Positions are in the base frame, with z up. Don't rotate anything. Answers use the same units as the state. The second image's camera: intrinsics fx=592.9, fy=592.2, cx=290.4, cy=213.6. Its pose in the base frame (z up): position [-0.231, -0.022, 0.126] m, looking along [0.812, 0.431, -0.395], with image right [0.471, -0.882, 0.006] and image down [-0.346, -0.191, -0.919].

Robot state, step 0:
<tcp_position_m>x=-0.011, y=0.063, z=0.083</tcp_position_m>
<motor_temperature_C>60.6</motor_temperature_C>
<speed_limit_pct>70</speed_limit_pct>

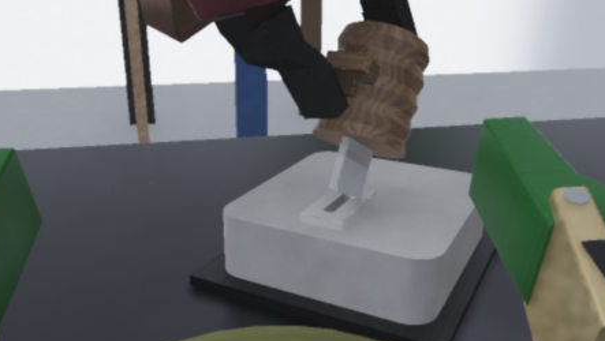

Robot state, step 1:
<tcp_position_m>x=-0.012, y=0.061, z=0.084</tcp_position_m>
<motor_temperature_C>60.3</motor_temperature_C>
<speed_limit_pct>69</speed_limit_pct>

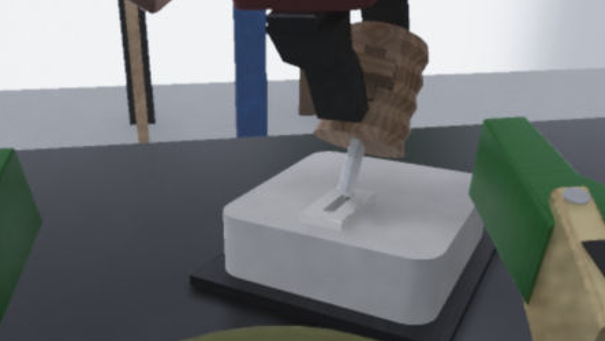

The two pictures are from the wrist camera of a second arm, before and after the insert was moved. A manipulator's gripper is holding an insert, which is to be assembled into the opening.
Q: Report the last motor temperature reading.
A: 60.3 C
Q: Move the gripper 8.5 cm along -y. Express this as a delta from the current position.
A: x=0.000, y=-0.085, z=0.000
